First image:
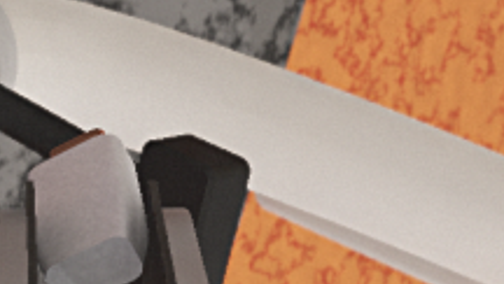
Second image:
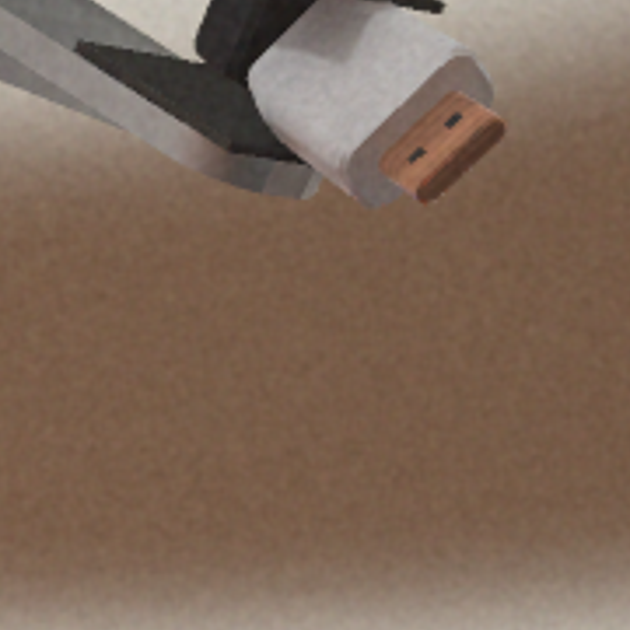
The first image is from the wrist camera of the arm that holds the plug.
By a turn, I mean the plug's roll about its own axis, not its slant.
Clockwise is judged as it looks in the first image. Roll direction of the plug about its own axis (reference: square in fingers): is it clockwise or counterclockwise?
counterclockwise

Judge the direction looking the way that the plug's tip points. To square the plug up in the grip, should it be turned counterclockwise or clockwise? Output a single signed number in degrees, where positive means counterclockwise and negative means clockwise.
-28

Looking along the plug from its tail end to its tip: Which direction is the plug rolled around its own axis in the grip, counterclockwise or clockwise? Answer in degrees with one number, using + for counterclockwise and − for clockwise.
28
